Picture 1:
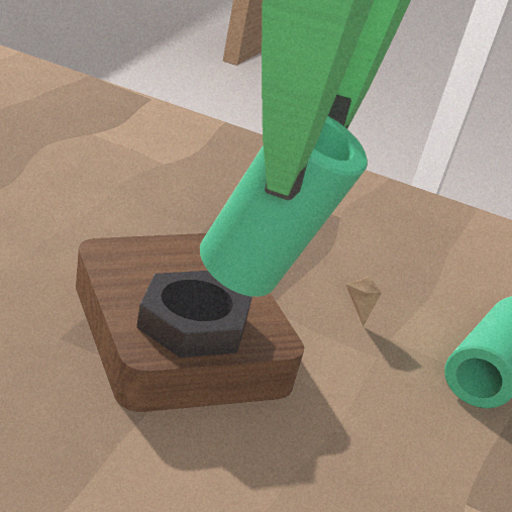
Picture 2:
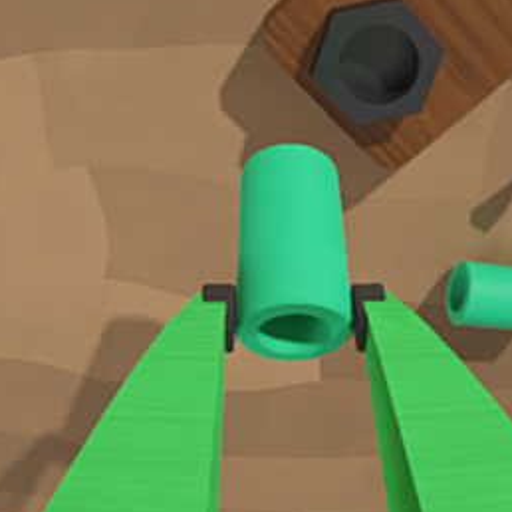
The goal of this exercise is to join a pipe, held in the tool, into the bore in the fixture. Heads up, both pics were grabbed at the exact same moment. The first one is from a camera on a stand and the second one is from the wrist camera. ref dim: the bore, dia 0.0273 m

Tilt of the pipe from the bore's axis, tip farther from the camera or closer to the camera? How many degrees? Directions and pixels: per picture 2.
18° closer

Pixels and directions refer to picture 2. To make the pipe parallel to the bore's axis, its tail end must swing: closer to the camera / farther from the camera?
closer

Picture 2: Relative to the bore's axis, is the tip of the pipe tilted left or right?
right

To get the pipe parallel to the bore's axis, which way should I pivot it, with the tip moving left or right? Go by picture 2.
left

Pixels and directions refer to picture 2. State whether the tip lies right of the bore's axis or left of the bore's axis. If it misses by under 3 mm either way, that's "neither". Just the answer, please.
left

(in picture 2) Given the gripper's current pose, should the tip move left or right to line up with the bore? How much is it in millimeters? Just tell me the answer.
36.0 mm right

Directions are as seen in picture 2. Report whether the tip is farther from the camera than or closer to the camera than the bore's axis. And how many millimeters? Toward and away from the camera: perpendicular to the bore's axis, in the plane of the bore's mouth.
11.4 mm farther

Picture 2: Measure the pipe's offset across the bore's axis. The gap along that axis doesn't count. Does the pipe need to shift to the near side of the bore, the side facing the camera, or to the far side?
near
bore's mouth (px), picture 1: (197, 299)
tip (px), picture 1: (238, 263)
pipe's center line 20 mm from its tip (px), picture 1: (271, 217)
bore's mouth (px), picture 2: (379, 65)
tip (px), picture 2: (288, 180)
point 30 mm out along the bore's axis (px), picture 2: (396, 94)
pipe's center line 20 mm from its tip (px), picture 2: (290, 236)
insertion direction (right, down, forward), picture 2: [-0.02, -0.45, 0.89]
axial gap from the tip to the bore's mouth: 40.4 mm
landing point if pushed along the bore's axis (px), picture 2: (284, 128)
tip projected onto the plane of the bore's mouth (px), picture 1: (216, 363)

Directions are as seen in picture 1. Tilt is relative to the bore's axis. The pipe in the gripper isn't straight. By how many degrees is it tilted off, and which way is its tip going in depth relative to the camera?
7°, tip away from the camera

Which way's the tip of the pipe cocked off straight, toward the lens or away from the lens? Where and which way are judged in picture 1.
Away
